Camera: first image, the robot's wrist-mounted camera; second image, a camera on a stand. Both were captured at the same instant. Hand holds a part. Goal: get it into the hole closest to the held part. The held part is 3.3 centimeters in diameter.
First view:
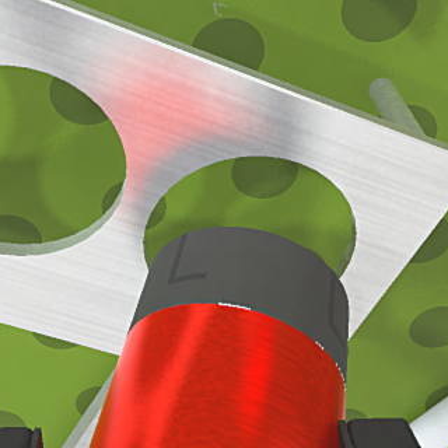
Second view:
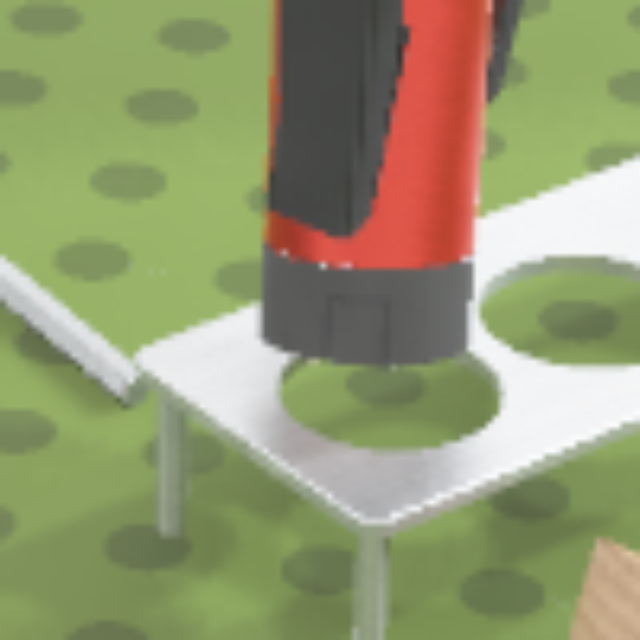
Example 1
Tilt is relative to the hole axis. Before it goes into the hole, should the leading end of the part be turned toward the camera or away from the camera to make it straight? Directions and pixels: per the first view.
away
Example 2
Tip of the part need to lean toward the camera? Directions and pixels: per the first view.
No
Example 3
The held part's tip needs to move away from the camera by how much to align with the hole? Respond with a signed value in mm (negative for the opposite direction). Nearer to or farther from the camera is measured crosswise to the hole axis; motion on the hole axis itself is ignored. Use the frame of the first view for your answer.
-5.3
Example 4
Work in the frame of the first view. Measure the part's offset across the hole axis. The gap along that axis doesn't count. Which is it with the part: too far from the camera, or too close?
Too far from the camera, 5.3 mm.
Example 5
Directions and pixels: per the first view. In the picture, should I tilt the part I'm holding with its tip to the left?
Yes
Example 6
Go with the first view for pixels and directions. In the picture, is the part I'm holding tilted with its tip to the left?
No
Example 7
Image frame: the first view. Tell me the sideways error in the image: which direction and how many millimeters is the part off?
Left, 2.0 mm
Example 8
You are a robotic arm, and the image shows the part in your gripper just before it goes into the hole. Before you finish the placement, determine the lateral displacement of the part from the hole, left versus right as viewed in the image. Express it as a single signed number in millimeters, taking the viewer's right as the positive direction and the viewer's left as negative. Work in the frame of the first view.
-2.0 mm
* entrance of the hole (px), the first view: [249, 245]
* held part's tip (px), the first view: [245, 297]
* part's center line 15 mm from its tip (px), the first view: [230, 377]
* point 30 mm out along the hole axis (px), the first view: [275, 395]
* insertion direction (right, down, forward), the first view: [-0.01, -0.50, 0.87]
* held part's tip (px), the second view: [364, 340]
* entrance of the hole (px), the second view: [390, 389]
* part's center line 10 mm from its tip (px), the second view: [367, 276]
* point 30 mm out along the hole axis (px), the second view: [399, 215]
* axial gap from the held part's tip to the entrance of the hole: 6.5 mm
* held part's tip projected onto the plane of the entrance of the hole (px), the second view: [362, 377]
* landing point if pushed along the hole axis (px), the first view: [241, 270]
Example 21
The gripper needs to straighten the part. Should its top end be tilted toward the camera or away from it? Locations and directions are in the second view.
toward
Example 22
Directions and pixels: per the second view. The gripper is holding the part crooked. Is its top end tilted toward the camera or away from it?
away
